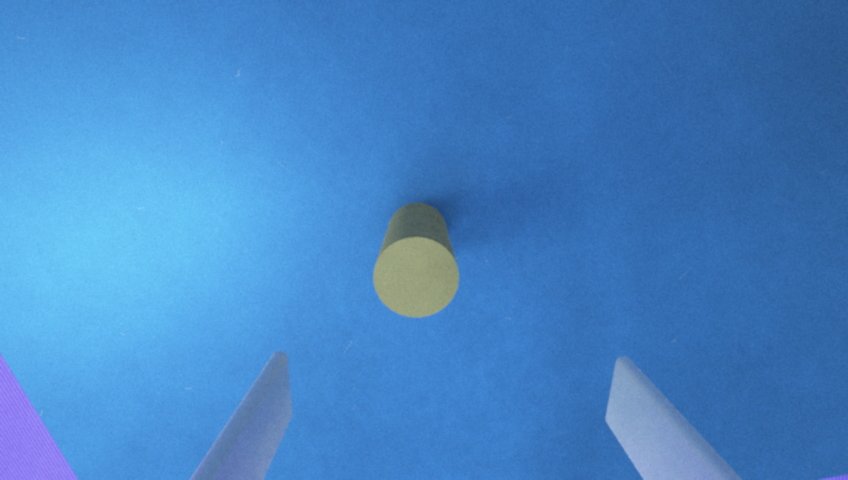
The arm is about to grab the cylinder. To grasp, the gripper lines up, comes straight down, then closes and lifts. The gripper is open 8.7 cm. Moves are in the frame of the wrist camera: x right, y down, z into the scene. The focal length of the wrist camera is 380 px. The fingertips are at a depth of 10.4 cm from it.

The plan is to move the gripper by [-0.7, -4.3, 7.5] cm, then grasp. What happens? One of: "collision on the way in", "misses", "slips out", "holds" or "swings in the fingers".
holds

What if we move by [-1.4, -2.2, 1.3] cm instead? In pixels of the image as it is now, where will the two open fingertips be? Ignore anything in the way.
[261, 297] and [544, 302]

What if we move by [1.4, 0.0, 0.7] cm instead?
[347, 375] and [646, 380]
